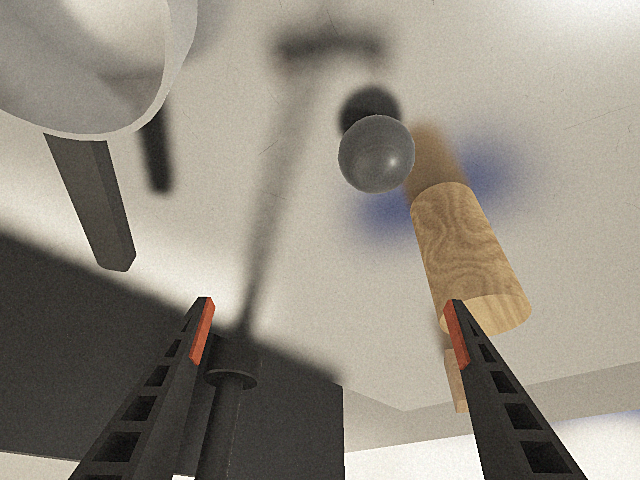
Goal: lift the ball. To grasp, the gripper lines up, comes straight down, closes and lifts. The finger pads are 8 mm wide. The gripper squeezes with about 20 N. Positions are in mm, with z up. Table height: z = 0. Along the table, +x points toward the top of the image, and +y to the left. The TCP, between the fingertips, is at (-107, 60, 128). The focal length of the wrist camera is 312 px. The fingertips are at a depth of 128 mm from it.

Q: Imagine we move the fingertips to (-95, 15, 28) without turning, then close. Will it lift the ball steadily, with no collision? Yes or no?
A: Yes
